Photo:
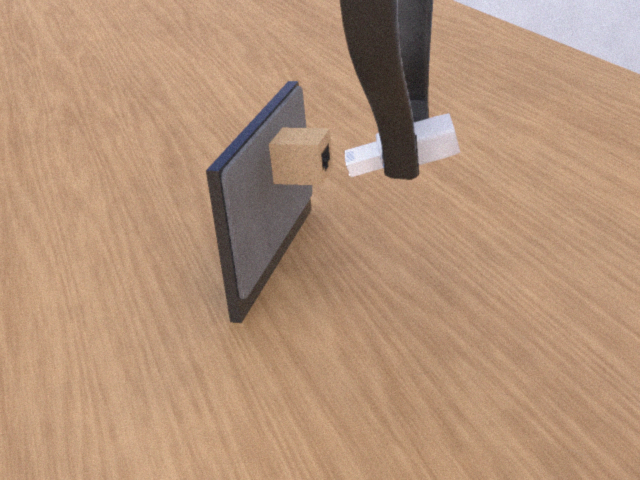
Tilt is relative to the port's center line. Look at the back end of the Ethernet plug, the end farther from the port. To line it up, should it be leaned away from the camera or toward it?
Toward it

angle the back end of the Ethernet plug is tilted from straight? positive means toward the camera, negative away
-9°

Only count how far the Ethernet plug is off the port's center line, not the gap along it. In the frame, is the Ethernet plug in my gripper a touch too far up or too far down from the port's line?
down

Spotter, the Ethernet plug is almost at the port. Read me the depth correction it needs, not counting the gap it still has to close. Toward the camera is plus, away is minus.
-8.4 mm

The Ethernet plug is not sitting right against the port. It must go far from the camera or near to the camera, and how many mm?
Far from the camera, by 8.4 mm.

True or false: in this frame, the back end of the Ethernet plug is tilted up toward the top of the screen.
True

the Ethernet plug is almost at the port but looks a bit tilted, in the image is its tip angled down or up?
its tip is angled down.

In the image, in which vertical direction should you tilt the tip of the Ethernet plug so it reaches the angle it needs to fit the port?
Up
